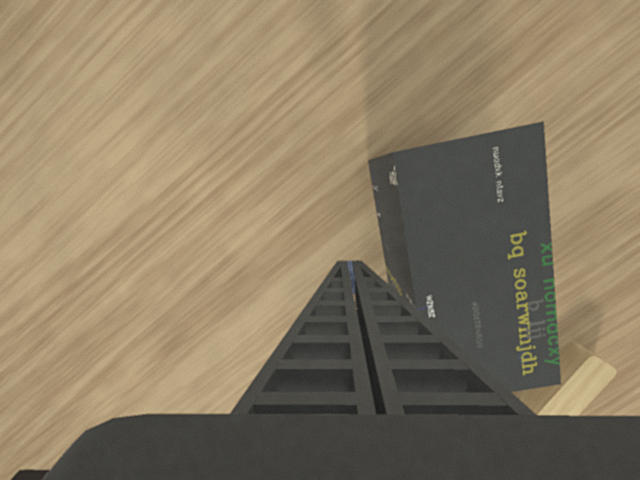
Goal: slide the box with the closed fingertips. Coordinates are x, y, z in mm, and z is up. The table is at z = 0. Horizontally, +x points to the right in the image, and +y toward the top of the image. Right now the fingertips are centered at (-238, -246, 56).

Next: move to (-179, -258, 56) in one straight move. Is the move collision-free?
No.

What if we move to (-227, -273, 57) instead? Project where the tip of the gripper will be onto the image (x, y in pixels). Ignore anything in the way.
(368, 318)

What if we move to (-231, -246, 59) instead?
(363, 268)

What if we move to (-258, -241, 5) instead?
(313, 236)

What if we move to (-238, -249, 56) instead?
(349, 271)

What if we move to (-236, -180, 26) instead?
(351, 136)

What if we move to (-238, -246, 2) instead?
(344, 243)

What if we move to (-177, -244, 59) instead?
(476, 265)
